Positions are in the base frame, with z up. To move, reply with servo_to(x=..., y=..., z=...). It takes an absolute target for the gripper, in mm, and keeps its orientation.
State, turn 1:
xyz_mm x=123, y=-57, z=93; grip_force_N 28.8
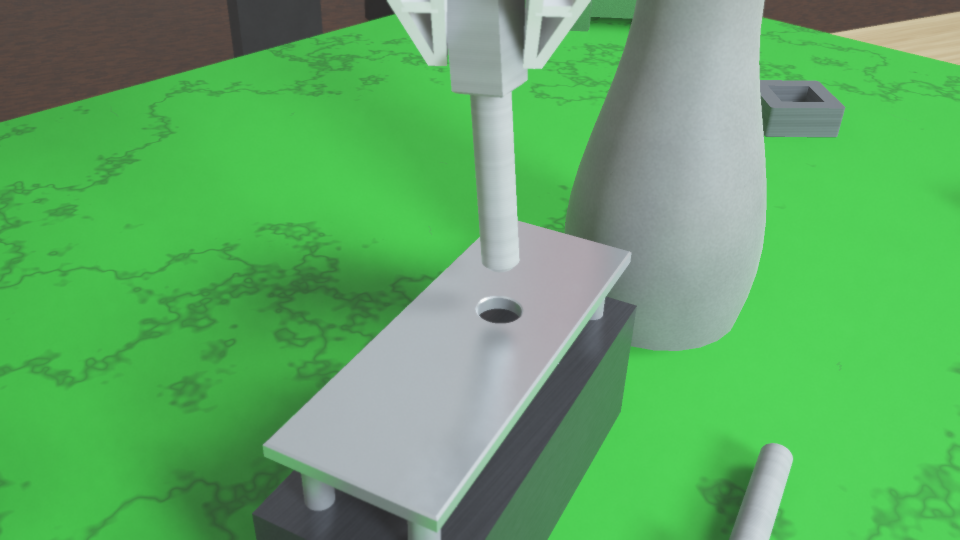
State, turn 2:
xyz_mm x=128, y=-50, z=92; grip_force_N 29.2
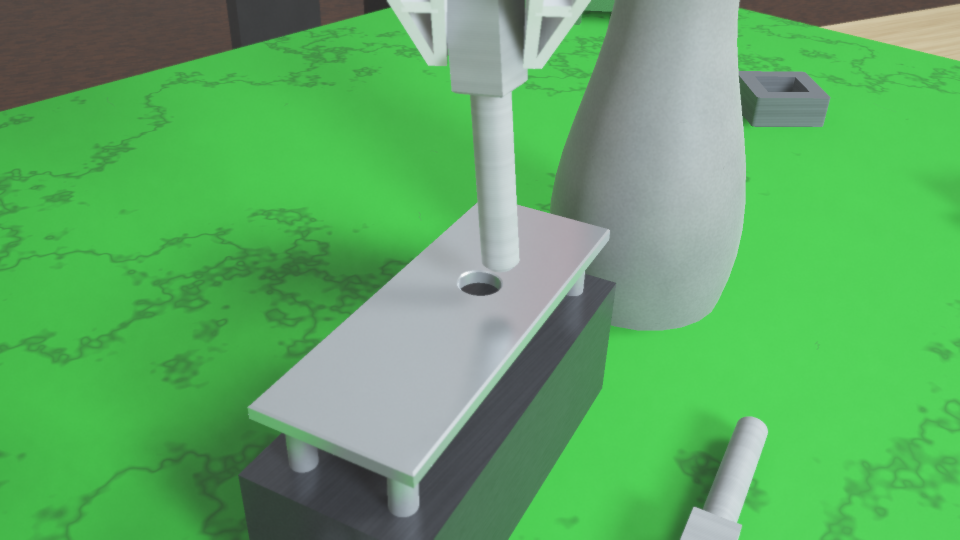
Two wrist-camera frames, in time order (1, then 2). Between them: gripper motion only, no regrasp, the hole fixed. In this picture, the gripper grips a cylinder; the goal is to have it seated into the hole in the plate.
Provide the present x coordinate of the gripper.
128
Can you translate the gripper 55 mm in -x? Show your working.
Now at x=128, y=-50, z=92
Move by x=-55, y=0, z=0
x: 128 - 55 = 73
y: -50 + 0 = -50
z: 92 + 0 = 92
Answer: servo_to(x=73, y=-50, z=92)
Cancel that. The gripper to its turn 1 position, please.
servo_to(x=123, y=-57, z=93)
